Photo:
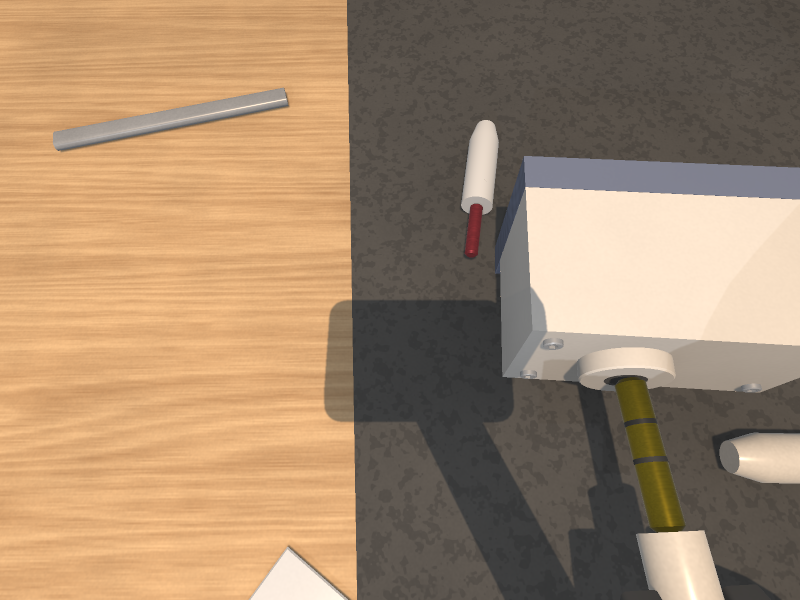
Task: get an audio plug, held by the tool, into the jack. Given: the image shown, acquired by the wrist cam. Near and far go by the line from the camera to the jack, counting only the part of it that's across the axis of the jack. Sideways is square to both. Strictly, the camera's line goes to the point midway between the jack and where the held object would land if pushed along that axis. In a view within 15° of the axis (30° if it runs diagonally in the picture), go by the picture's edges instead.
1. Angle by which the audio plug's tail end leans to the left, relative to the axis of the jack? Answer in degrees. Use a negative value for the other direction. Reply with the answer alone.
-7
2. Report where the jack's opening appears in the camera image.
(625, 380)
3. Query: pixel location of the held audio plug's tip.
(629, 380)
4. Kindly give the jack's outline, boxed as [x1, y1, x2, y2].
[608, 376, 642, 384]
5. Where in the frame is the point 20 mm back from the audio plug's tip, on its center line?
(654, 476)
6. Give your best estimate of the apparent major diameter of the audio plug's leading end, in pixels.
22 px
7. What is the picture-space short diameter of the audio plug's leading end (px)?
5 px
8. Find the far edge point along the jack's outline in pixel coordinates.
(626, 384)
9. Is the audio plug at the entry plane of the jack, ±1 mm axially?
Yes
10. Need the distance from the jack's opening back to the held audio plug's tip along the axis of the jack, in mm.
0.4 mm
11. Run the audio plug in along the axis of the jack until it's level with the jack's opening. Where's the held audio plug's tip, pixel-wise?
(628, 378)
